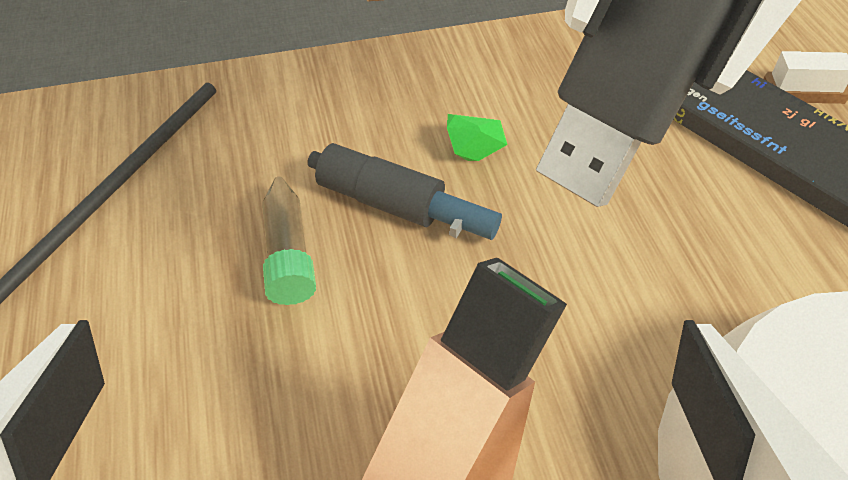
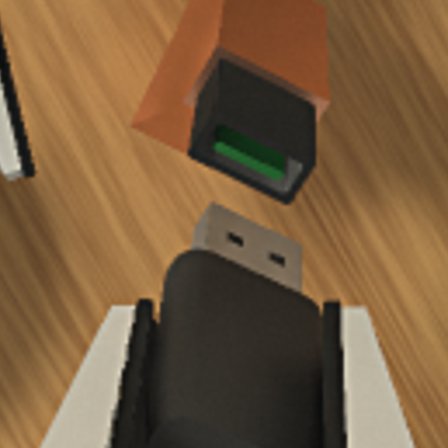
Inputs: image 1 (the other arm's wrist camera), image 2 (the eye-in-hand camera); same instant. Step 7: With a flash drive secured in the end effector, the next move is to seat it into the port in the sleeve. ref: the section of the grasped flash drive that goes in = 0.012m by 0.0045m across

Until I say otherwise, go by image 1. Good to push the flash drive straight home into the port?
Yes. It's lined up and straight, so guide it straight in.
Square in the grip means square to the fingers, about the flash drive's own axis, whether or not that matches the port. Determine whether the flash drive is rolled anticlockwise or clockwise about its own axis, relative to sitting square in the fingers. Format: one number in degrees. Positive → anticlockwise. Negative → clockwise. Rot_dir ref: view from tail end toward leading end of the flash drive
-29.7
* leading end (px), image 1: (570, 188)
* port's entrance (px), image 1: (522, 283)
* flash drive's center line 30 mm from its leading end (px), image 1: (664, 7)
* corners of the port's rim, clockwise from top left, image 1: (486, 266), (499, 262), (558, 301), (546, 307)
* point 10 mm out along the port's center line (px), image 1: (548, 233)
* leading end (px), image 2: (248, 236)
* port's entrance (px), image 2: (252, 159)
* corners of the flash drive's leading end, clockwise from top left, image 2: (211, 199), (303, 244), (284, 272), (192, 228)
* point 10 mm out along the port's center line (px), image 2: (249, 199)
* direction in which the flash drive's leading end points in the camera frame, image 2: [0.00, -0.48, 0.87]
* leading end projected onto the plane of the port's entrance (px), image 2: (253, 159)
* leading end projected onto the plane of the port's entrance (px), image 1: (521, 283)
